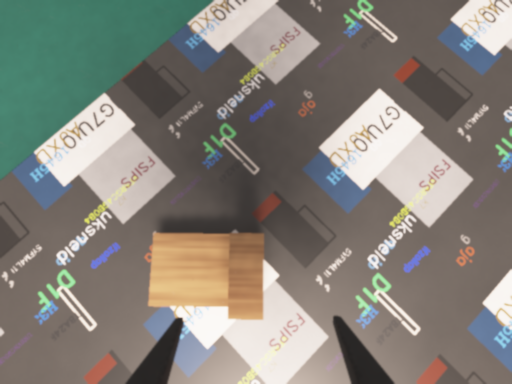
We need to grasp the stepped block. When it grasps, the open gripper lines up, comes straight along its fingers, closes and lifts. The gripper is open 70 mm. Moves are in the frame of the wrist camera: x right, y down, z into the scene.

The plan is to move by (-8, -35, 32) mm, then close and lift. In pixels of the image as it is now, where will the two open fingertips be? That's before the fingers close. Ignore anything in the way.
(184, 235) and (305, 234)

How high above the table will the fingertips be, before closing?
39 mm

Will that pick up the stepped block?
Yes.
